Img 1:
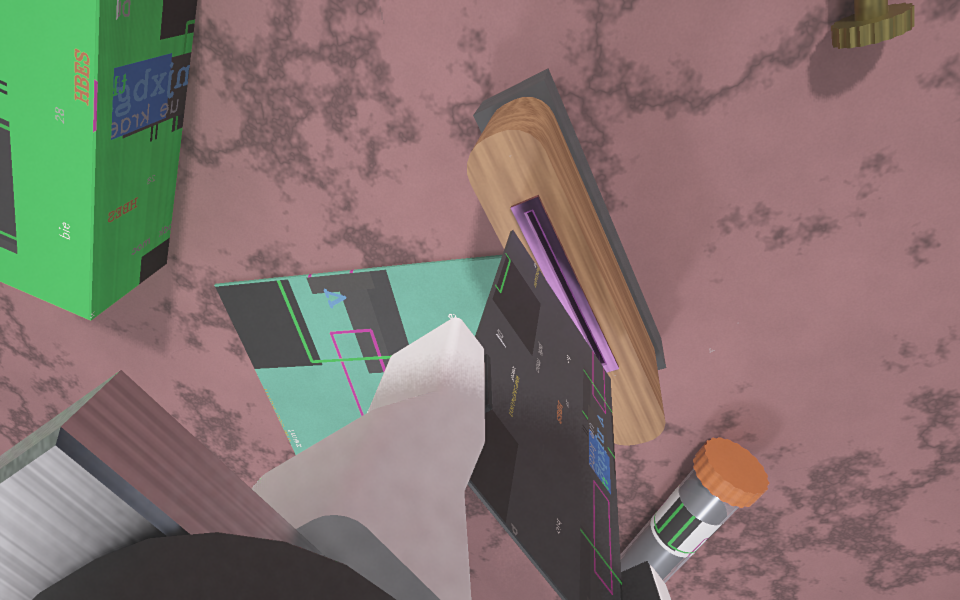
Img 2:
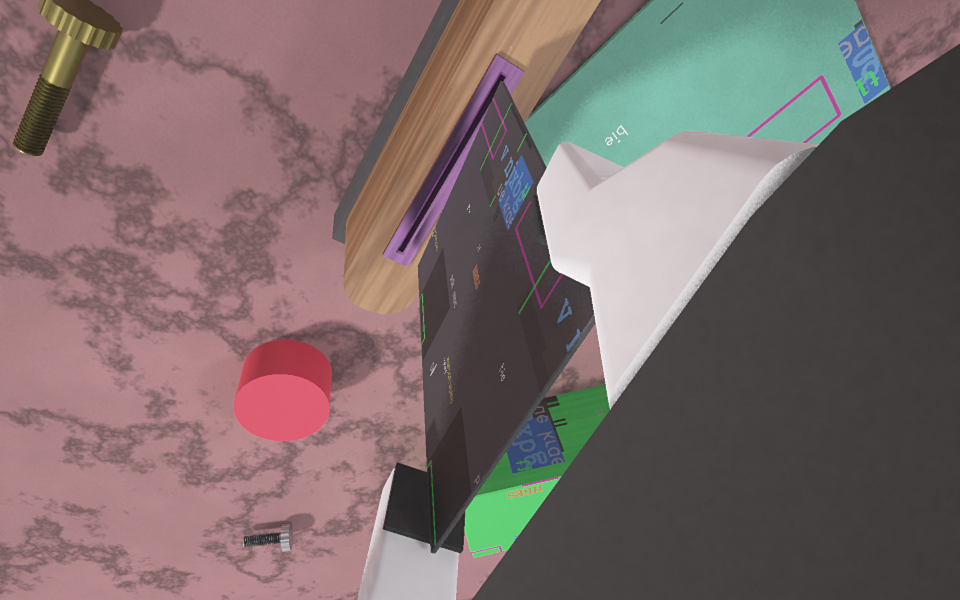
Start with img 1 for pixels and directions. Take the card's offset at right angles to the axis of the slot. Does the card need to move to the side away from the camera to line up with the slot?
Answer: No
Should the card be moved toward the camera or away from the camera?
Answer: toward the camera
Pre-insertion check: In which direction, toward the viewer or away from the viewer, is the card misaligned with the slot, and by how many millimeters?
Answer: Away from the viewer, 0.9 mm
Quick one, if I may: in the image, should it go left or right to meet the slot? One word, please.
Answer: right
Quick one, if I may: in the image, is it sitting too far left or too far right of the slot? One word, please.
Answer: left
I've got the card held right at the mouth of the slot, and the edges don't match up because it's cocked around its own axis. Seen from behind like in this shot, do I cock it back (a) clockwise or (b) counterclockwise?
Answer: a
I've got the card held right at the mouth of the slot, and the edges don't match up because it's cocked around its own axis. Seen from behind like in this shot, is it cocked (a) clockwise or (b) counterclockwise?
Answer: b
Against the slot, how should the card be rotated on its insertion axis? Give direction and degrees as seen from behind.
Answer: Clockwise 7.5°
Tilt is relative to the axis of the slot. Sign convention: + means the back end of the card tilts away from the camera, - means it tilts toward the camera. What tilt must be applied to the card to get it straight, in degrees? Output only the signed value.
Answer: +3.9
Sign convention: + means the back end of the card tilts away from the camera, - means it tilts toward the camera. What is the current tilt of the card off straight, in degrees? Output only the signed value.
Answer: -3.9
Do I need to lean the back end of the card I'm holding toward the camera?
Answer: No.
